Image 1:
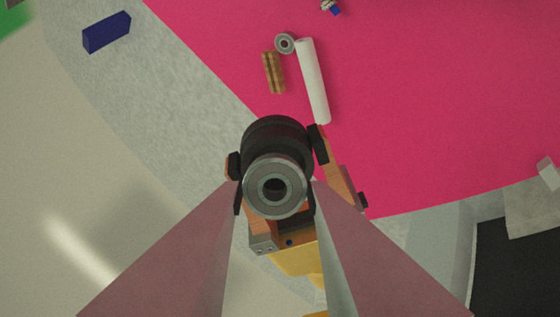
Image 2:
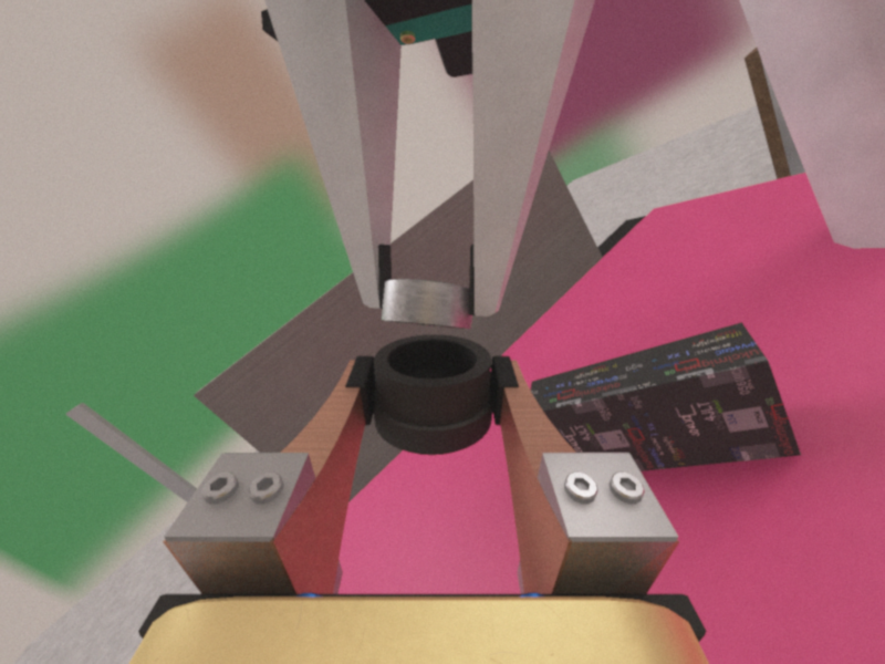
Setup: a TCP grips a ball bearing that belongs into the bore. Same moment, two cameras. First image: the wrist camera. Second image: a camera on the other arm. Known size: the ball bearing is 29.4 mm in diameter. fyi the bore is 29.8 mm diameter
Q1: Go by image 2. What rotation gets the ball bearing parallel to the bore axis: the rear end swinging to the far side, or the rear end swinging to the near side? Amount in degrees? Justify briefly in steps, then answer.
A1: If it were straight, the ball bearing would be seen about 69° from end-on
It's seen about 91° from end-on
Its rear end leans 91 - 69 = 22° to the far side, so its leading end points to the near side
Answer: 22 deg to the near side
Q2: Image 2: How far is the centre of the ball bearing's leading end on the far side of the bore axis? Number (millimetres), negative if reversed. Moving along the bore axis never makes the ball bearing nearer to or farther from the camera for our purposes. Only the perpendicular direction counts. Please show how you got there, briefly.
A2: Image 2: leading end at (426, 324), bore at (432, 356)
Image 1: leading end at (274, 182), bore at (277, 169)
Let g be the gap along the axis, d the offset away from image 2's camera, and s the offset to the right in image 2
s ≈ -1.9 mm
In image 2 it looks 10.4 mm out along the axis: 0.9 g + 0.44 d = 10.4
In image 1 it looks 6.3 mm out along the axis: 0.58 g - 0.77 d - 0.25 s = 6.3
Solving: g = 11.1 mm, d = 0.8 mm
Answer: +0.8
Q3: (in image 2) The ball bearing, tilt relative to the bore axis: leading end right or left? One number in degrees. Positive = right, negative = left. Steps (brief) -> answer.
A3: Leading end at (426, 324)
10 mm back along its center line: (429, 294)
If it were straight, that would be at (425, 295)
The difference has a component of 3.5 px right
At about 3.09 px/mm, that's 3.5 / 3.09 = 1.1 mm
Its rear end leans asin(1.1 / 10) = 6° that way, so its leading end points left
Answer: -6
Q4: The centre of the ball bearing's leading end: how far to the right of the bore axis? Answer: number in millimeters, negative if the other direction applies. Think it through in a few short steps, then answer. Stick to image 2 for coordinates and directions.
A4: Leading end at (426, 324), bore at (432, 356)
Gap along the axis ≈ 11.1 mm
Pushed straight in, it lands at (427, 355)
Its miss has a component of 5.7 px left
Scale that way ≈ 2.94 px/mm
Offset = 5.7 / 2.94 = 1.9 mm
Answer: -1.9
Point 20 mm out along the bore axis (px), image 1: (280, 194)
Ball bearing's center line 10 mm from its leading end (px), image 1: (274, 188)
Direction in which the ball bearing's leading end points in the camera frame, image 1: [-0.01, -0.18, 0.98]
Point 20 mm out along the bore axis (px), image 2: (432, 299)
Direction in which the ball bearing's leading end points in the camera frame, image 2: [-0.10, 1.00, -0.01]
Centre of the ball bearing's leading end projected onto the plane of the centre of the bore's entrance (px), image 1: (273, 169)
